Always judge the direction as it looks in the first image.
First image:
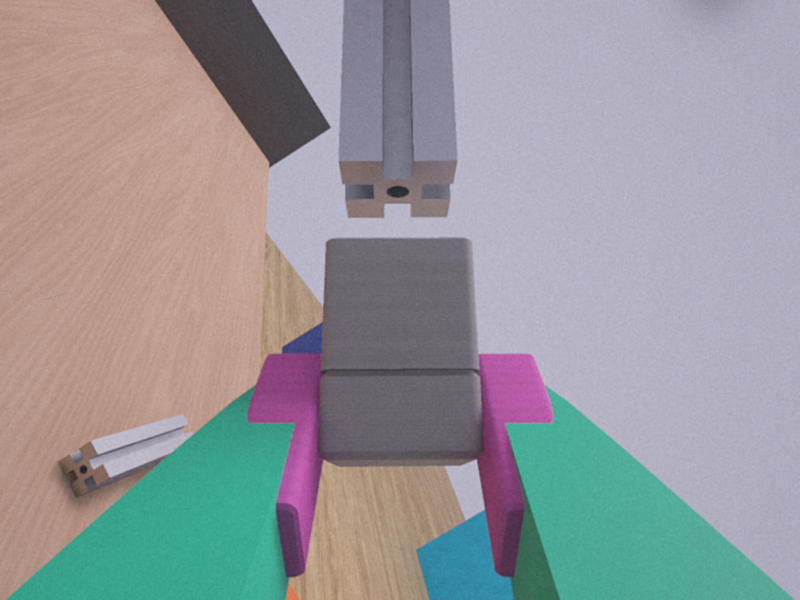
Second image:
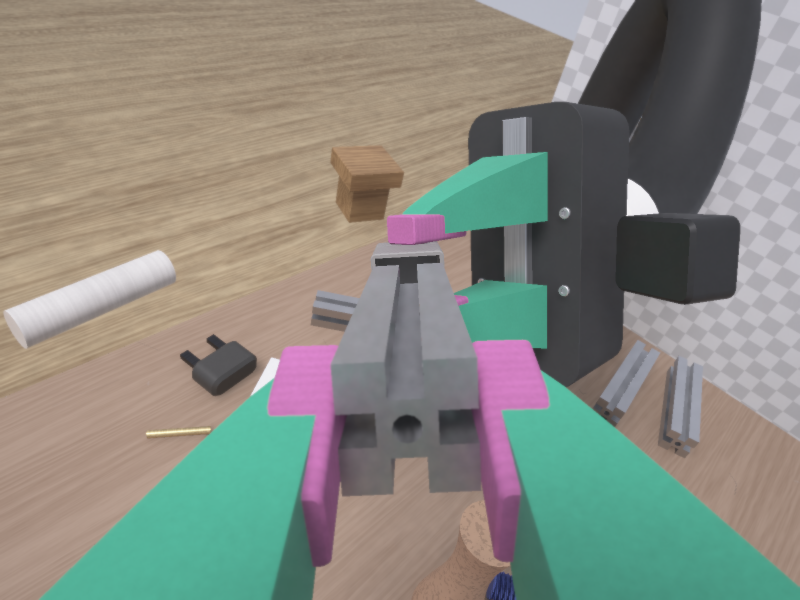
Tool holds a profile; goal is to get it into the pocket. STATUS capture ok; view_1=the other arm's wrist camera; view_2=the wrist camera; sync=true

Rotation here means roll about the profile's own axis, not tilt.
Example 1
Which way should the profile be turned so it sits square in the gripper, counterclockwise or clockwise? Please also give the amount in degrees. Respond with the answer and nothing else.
2° counterclockwise
